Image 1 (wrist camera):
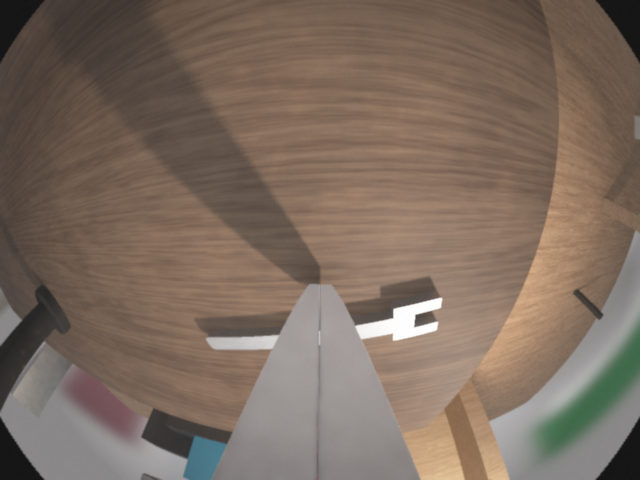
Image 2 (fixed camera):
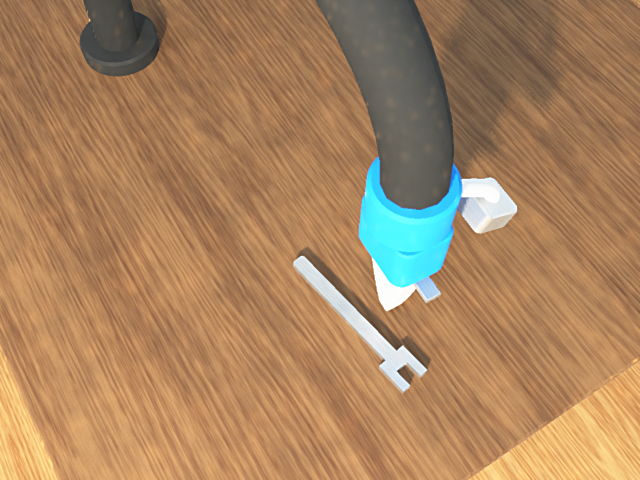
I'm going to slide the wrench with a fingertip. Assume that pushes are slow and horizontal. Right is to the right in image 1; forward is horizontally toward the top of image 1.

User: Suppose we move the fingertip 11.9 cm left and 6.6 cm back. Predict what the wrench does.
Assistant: It slides along with almost no turn.

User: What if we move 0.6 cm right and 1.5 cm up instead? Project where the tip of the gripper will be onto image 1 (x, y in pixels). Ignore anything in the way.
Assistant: [331, 308]

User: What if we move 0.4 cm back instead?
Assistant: [320, 295]
